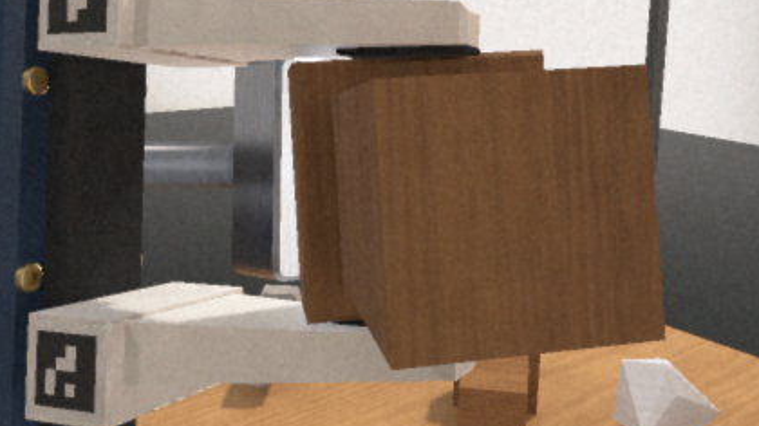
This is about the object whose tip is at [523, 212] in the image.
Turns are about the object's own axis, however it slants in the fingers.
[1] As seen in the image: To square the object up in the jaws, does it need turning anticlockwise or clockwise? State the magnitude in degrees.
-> Clockwise, 4°
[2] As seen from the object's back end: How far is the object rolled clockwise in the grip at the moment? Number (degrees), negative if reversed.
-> 4
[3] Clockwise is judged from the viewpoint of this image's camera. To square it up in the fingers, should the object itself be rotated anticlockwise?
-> No
